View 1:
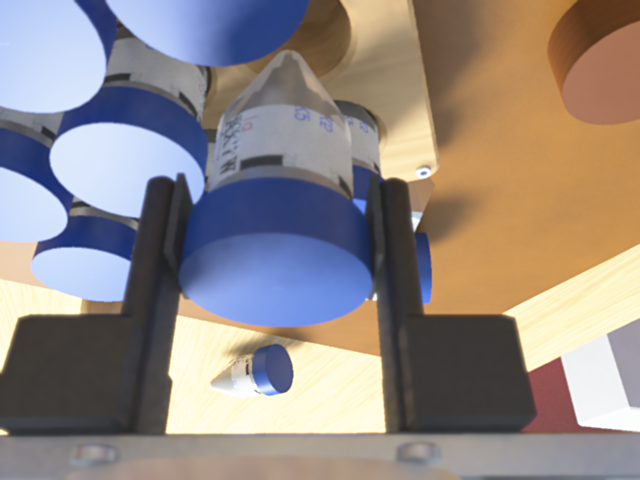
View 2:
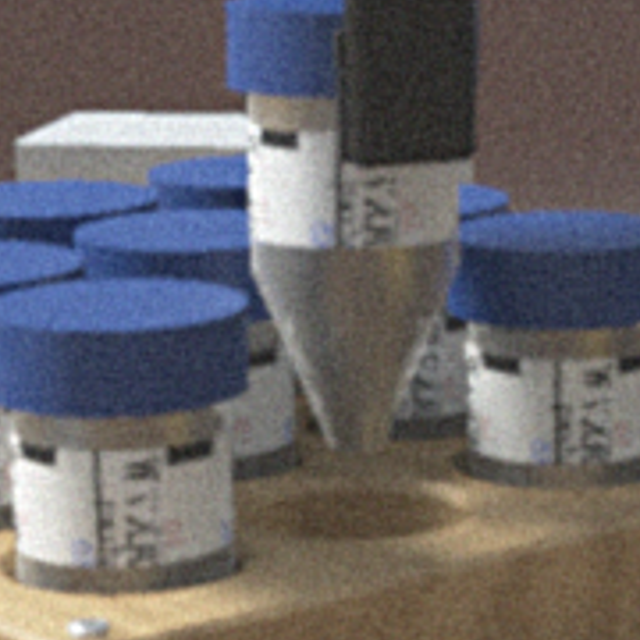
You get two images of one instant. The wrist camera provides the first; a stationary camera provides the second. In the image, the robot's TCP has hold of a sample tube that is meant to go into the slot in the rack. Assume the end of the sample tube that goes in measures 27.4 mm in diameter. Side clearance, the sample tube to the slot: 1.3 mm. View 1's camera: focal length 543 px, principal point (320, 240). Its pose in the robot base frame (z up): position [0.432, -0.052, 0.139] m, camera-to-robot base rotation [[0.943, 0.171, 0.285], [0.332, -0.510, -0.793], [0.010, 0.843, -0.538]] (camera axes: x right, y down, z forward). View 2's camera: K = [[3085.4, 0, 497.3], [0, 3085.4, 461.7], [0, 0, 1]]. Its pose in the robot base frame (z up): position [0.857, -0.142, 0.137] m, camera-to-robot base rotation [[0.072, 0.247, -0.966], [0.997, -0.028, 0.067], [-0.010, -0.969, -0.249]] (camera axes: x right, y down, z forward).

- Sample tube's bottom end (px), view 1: (289, 62)
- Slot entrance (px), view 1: (289, 39)
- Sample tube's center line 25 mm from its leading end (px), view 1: (284, 141)
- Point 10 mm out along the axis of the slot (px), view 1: (289, 66)
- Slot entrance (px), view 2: (358, 507)
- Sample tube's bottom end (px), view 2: (356, 446)
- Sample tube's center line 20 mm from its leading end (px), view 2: (355, 299)
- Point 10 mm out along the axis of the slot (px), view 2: (356, 435)
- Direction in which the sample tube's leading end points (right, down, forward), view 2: [0.00, 0.97, 0.23]
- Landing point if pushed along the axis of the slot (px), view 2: (358, 506)
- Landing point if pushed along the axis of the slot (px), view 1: (289, 39)
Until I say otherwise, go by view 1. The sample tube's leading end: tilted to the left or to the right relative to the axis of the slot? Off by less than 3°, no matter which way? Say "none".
none
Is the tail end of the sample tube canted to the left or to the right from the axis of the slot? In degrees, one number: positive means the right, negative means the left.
-1
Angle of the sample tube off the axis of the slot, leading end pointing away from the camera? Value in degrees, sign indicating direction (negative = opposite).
1
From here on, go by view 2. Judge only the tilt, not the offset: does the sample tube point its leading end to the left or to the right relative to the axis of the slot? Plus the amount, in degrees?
1° left
